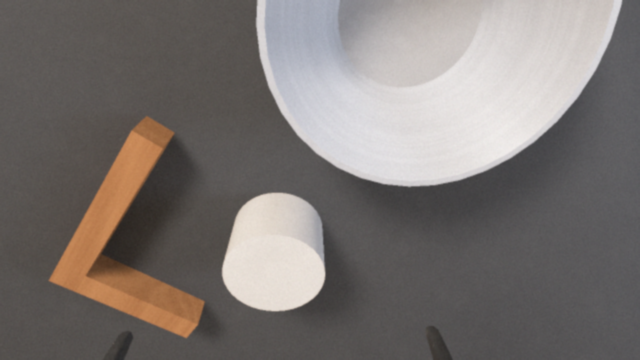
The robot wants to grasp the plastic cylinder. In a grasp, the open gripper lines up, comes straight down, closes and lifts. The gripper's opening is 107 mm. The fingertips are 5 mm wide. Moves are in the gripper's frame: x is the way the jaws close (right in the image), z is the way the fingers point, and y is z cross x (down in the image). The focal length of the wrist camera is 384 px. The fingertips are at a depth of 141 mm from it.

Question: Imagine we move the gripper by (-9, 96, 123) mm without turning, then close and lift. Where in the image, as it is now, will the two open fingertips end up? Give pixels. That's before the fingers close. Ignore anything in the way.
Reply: (212, 281) and (352, 279)

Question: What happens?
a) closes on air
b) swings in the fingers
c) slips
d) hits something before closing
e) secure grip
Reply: c

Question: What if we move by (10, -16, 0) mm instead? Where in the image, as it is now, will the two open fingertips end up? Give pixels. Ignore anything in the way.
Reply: (151, 302) and (461, 297)

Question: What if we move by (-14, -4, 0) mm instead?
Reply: (90, 328) and (389, 323)
